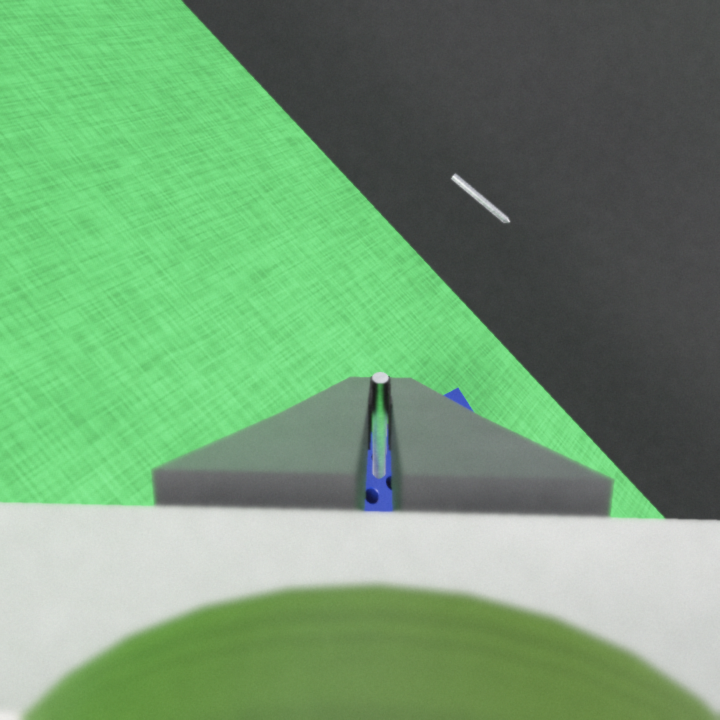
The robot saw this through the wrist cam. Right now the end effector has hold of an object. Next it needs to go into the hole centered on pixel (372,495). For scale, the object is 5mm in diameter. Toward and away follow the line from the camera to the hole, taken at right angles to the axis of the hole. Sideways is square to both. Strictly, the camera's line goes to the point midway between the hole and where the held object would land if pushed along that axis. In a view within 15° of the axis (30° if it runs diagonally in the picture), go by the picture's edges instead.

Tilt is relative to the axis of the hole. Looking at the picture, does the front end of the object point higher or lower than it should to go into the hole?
lower
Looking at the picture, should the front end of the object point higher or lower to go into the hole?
higher
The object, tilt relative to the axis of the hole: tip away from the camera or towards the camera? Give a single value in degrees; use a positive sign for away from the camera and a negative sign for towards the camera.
11
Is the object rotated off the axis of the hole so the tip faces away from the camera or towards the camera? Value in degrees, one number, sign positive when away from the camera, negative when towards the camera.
11
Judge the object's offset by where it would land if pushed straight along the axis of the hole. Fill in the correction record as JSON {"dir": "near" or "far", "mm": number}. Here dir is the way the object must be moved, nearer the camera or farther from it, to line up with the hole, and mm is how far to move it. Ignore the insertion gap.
{"dir": "near", "mm": 3.1}
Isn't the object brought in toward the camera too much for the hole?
No
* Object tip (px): [378, 477]
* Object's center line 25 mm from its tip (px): [379, 433]
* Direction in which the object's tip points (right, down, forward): [0.01, 0.75, 0.66]
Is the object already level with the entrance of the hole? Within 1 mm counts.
No
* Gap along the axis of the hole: 5.9 mm
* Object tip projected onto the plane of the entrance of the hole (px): [372, 481]
